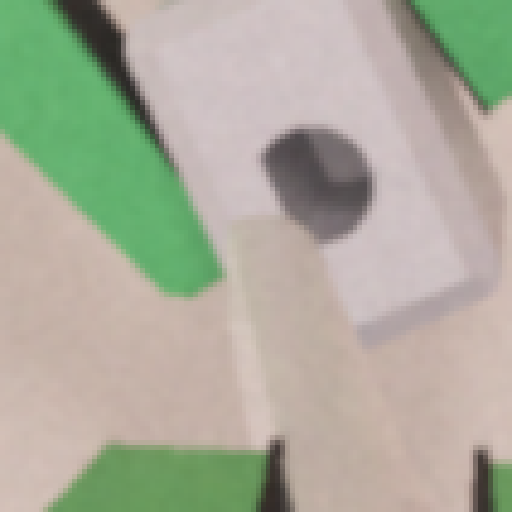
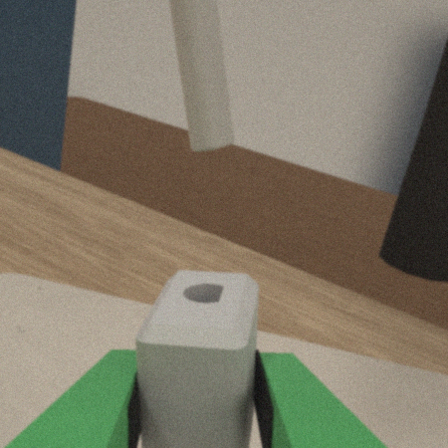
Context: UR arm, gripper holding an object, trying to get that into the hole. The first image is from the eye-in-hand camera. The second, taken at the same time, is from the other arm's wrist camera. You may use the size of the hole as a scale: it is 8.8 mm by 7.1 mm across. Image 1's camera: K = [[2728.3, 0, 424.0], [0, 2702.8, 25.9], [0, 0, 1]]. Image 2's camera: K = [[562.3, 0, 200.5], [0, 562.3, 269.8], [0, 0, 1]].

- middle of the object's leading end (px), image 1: [263, 274]
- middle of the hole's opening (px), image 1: [313, 186]
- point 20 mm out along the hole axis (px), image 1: [286, 238]
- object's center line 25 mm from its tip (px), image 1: [287, 359]
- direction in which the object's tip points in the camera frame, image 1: [-0.11, -0.09, 0.99]
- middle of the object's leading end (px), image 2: [214, 147]
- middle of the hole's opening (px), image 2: [206, 293]
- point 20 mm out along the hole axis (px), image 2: [206, 185]
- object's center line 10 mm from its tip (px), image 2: [205, 85]
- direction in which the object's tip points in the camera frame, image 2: [0.14, 0.94, 0.29]
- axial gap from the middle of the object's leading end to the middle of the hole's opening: 2.6 cm
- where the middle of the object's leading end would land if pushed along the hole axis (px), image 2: [213, 292]
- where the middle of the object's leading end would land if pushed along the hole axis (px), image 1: [301, 201]
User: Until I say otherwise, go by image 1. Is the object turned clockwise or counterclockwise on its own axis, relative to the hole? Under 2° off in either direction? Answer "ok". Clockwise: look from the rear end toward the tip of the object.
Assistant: clockwise
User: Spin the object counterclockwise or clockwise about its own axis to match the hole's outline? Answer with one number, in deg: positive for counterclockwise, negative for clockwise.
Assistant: 24
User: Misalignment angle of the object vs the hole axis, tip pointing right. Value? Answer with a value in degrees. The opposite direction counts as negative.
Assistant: -9
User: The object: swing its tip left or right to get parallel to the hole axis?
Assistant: right
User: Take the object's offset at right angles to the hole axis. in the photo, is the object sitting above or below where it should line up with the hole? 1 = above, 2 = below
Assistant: 2
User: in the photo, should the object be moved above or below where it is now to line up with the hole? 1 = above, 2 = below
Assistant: 1
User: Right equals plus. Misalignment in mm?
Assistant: -1 mm
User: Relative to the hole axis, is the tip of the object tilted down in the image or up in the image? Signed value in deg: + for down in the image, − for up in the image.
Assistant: 1
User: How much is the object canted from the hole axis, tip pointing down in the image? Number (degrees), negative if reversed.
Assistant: 1
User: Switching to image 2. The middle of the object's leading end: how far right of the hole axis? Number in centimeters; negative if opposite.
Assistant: 0.1
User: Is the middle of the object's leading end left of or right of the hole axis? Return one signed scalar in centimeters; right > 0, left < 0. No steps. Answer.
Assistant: 0.1
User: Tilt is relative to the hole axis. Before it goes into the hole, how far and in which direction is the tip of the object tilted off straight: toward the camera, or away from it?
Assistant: 4° toward the camera
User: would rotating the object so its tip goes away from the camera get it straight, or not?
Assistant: yes
